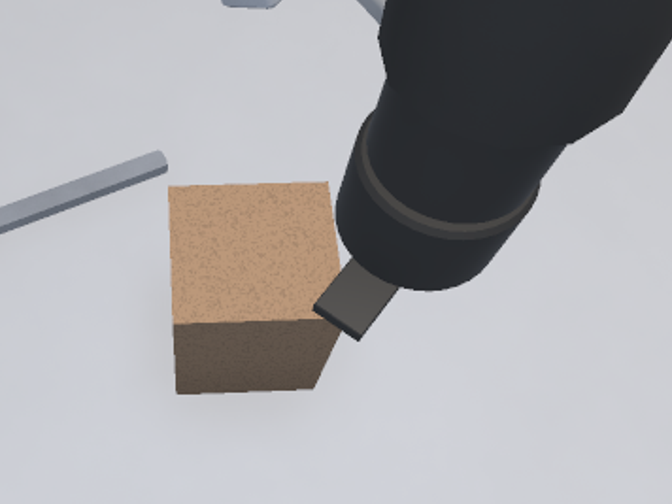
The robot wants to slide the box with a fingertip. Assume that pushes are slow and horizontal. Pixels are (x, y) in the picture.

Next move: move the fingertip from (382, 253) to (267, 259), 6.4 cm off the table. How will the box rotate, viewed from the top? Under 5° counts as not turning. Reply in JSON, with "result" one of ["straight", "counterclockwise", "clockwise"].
{"result": "counterclockwise"}
